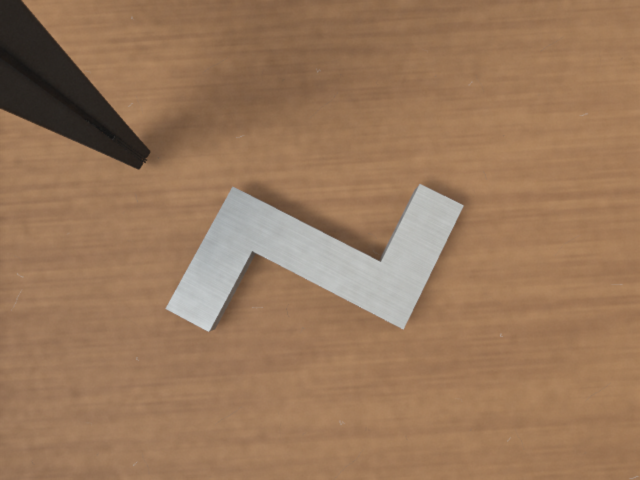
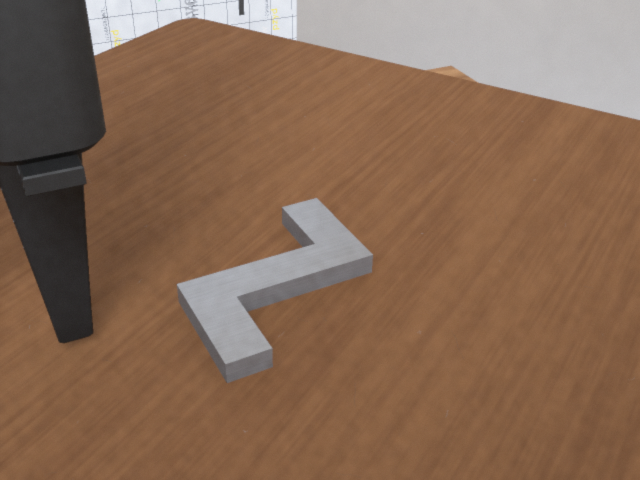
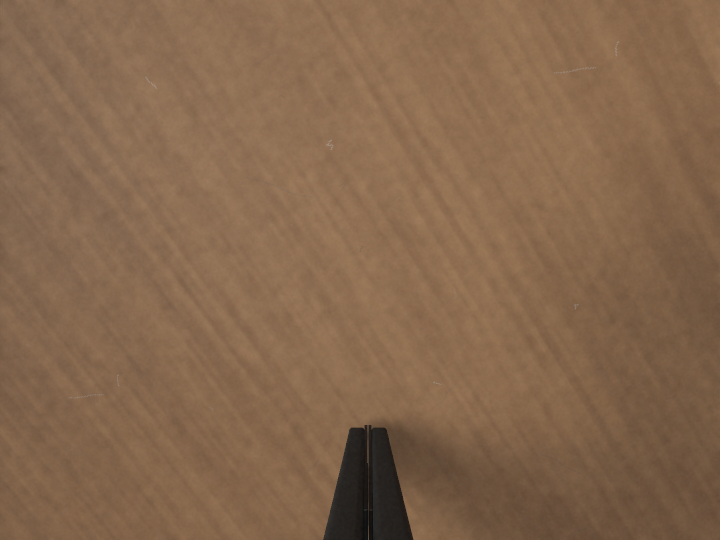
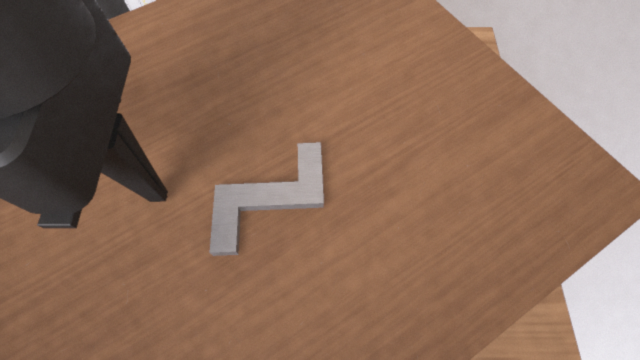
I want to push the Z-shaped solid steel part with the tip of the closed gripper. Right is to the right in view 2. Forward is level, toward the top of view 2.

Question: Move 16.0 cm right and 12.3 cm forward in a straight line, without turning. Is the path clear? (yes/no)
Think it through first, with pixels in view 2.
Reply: Path of the gripper's tip: (74, 334) to (431, 184)
Height above the table: 0.5 cm to 0.5 cm
After 4.0 cm, a finger hits the Z-shaped solid steel part at (178, 284).
Answer: no
